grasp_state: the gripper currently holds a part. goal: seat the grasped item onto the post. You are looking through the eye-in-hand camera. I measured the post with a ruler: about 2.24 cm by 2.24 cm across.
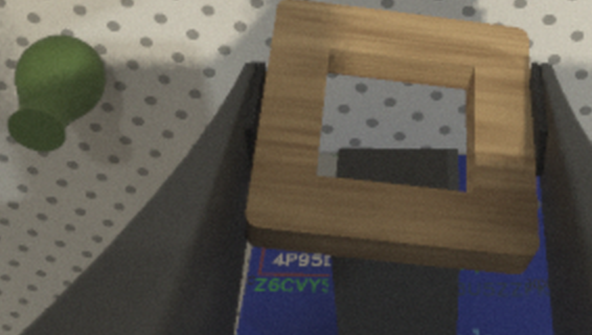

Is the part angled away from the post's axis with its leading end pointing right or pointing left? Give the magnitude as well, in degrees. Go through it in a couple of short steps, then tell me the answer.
Leading end at [393, 141]
10 mm back along its center line: [403, 105]
If it were straight, that would be at [392, 92]
The difference has a component of 10.5 px right
At about 6.65 px/mm, that's 10.5 / 6.65 = 1.6 mm
Its rear end leans asin(1.6 / 10) = 9° that way, so its leading end points left
Answer: Left, 9°

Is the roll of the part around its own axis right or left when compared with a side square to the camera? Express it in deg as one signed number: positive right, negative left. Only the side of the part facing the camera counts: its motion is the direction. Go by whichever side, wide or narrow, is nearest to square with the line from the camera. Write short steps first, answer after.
Across its leading end, its midline runs from [261, 125] to [522, 155]
Square to the camera, that would run from [266, 106] to [521, 176]
So it's rolled about 10° right
Answer: 10

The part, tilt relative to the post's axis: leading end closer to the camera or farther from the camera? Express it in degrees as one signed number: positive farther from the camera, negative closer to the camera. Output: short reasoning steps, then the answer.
If it were straight, the part would be seen about 47° from end-on
It's seen about 33° from end-on
Its rear end leans 47 - 33 = 14° closer to the camera, so its leading end points farther from the camera
Answer: 14

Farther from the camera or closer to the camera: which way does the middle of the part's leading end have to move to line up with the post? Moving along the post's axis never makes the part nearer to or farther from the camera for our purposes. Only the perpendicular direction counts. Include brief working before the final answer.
Leading end at [393, 141], post at [396, 184]
Gap along the axis ≈ 18.0 mm
Pushed straight on, it lands at [395, 217]
Its miss has a component of 33.5 px closer to the camera
Scale that way ≈ 4.24 px/mm
Offset = 33.5 / 4.24 = 7.9 mm
Answer: Farther
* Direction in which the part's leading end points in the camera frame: [-0.14, 0.57, 0.81]
